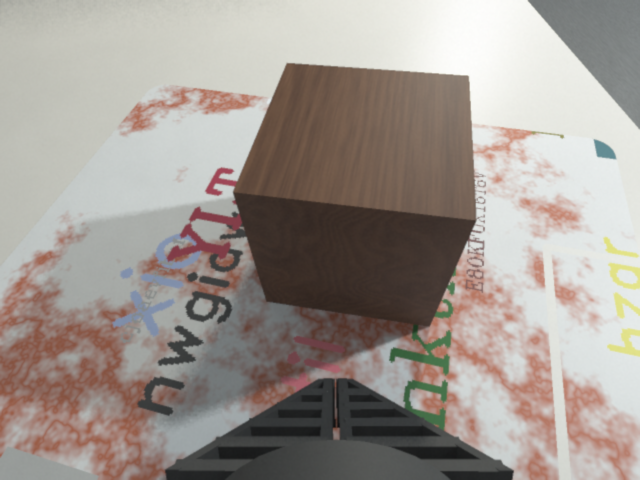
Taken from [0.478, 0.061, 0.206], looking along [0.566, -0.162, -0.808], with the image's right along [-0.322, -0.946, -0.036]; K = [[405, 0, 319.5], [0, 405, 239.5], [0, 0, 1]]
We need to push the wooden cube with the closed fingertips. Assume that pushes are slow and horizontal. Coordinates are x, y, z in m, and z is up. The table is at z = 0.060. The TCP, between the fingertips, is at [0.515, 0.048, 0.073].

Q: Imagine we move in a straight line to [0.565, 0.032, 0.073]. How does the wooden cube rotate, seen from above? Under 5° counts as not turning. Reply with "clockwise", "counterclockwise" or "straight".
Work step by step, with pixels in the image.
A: The push goes from [335, 383] to [331, 248].
In the image, it goes mostly up.
The center of mass is at [359, 197]. Projected to the push's height, it's at [357, 229].
The push's line passes left of the center of mass.
Pushing up, left of the center of mass, turns it clockwise.
Answer: clockwise
